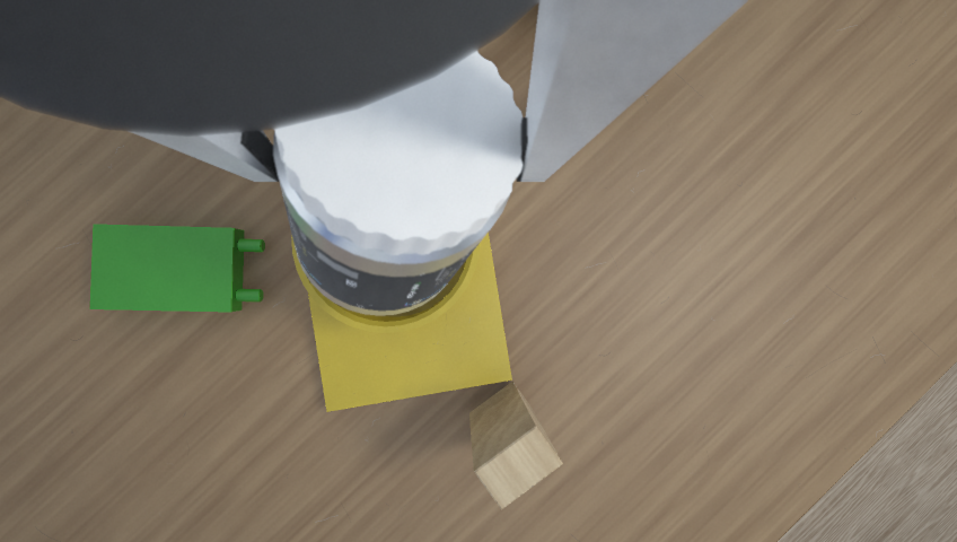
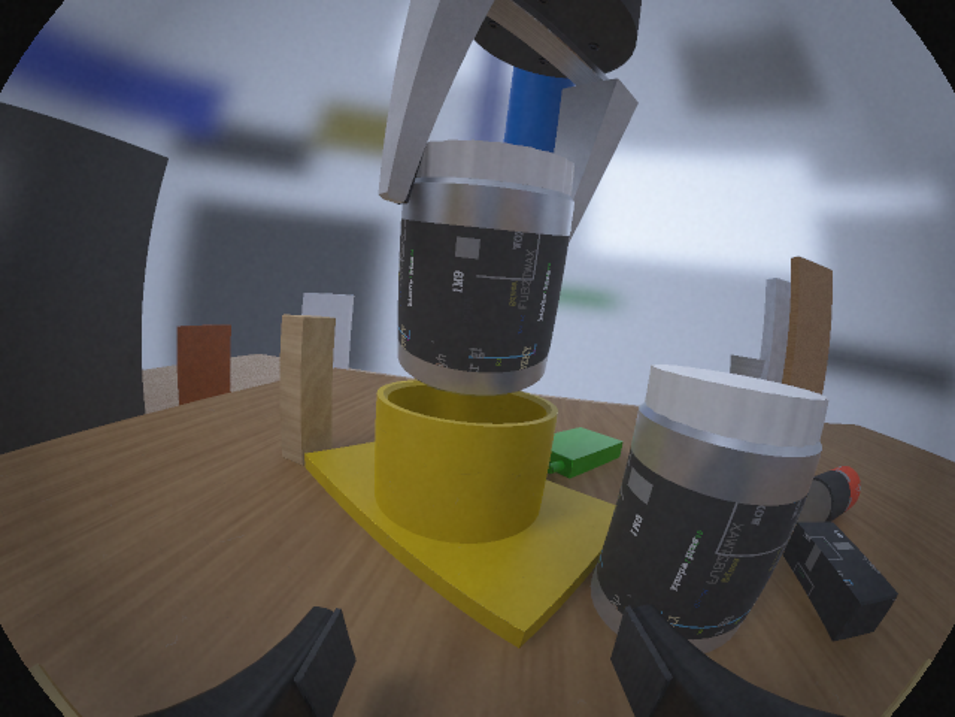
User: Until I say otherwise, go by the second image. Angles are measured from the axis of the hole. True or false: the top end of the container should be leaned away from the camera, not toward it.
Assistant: True
